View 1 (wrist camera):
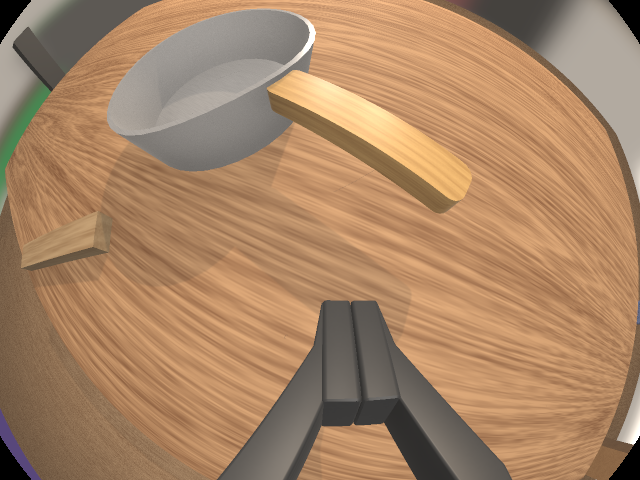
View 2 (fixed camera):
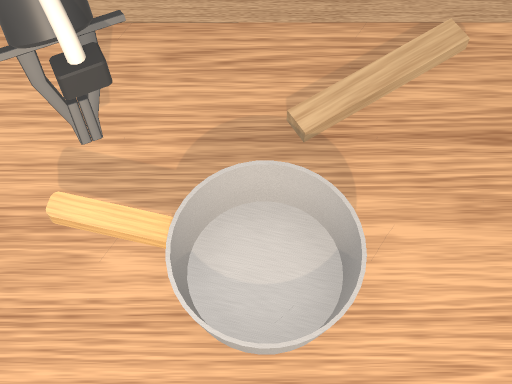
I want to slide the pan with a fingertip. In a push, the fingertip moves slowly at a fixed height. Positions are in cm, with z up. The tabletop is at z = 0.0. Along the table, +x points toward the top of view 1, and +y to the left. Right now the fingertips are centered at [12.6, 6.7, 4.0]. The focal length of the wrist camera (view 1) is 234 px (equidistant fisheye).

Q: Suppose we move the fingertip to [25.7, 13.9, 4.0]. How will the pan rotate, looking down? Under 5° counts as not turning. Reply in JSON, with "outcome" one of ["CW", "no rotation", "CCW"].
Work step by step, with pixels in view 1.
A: The push goes from [348, 319] to [218, 80].
In view 1, it goes mostly up.
The center of mass is at [219, 87]. Projected to the push's height, it's at [211, 67].
The push's line passes through the center of mass.
Pushing up, through the center of mass, slides it with almost no turn.
Answer: {"outcome": "no rotation"}

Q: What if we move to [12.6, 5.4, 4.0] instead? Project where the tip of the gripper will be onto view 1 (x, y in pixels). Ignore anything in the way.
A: [382, 317]
